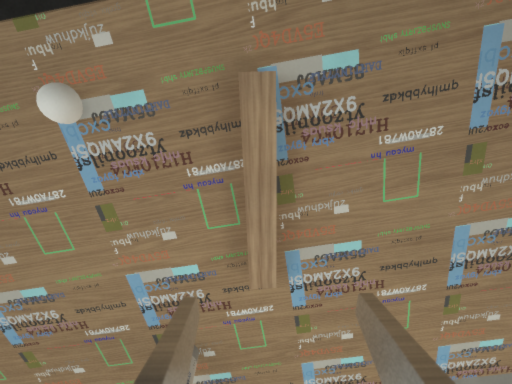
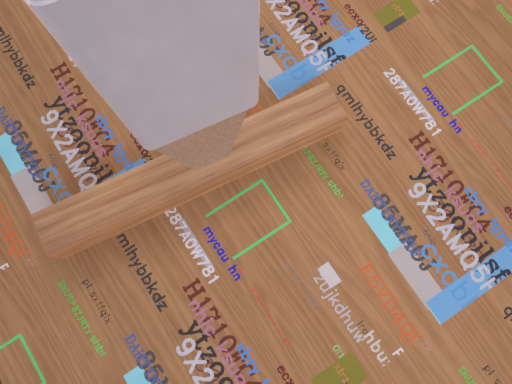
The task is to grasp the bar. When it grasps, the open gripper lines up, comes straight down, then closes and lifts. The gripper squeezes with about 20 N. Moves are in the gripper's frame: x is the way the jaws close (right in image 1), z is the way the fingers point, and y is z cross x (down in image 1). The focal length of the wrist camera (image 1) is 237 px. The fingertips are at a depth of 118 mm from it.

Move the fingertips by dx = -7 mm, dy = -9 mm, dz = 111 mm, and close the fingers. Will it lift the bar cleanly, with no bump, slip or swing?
No
